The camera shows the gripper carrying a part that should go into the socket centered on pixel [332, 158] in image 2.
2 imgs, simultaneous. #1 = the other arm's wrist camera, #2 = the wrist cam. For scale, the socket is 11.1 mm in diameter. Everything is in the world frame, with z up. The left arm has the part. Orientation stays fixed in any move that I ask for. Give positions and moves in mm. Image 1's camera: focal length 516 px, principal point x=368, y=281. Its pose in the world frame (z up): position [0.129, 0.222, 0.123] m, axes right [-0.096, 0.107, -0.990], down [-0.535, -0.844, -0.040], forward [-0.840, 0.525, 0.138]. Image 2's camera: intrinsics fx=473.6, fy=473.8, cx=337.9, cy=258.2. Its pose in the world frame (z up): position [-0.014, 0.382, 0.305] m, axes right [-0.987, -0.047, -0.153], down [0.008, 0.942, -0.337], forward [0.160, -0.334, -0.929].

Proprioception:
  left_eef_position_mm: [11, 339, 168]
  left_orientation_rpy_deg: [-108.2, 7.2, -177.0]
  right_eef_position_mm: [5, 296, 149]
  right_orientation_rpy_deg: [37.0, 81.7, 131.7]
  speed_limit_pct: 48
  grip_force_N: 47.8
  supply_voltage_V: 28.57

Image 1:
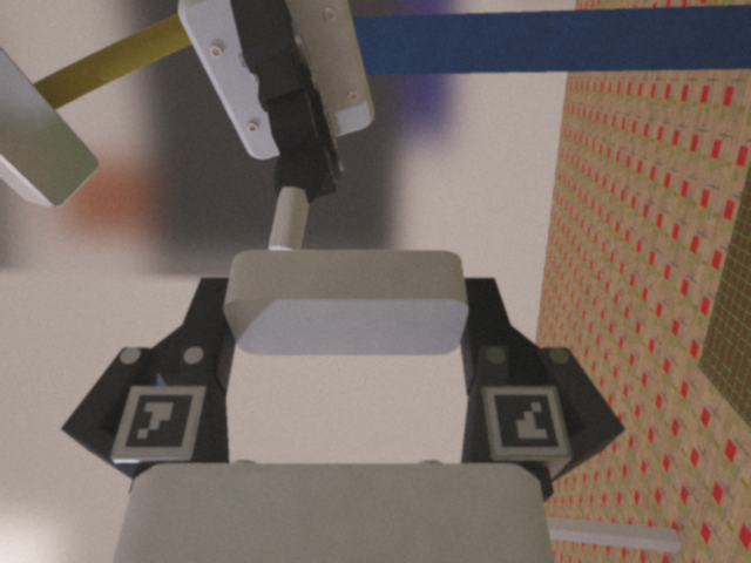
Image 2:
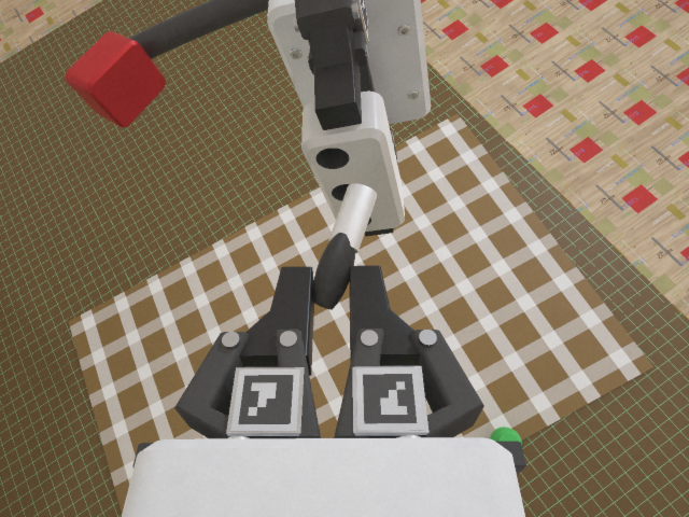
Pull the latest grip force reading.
47.8 N

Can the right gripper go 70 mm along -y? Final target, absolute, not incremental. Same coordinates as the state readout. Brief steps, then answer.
Now at [5, 296, 149]
Move by [0, -70, 0]
x: 5 + 0 = 5
y: 296 - 70 = 226
z: 149 + 0 = 149
Final answer: [5, 226, 149]

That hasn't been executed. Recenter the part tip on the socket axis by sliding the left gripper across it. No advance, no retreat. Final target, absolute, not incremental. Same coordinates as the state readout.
[21, 340, 168]
